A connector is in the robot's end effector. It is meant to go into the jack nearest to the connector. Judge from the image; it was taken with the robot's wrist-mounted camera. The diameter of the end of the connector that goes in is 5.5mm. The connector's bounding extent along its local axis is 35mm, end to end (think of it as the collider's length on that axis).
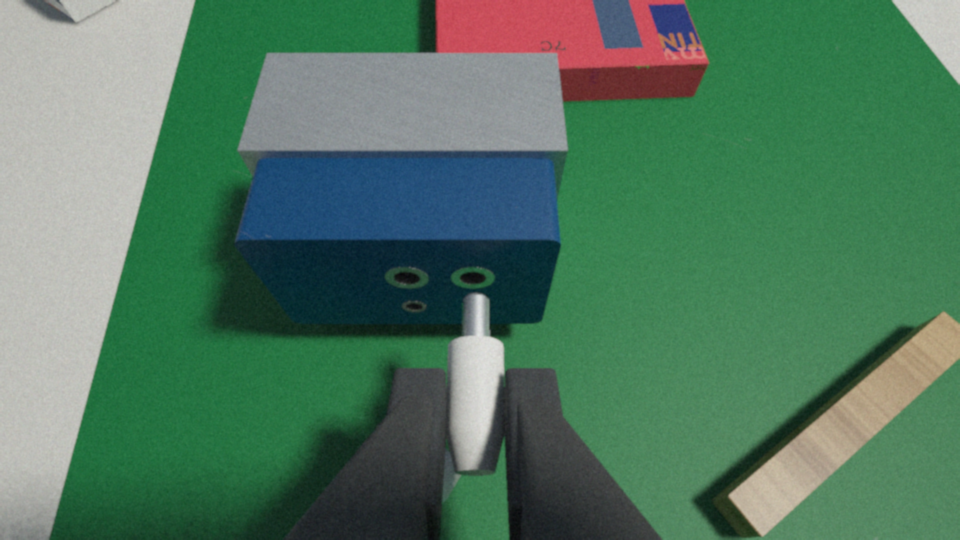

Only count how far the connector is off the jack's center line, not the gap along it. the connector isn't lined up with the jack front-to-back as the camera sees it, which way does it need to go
back, away from the camera
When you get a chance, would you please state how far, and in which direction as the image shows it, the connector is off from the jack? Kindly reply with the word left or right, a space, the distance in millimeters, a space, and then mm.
right 0.7 mm
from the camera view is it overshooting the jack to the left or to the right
to the right
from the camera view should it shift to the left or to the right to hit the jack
to the left
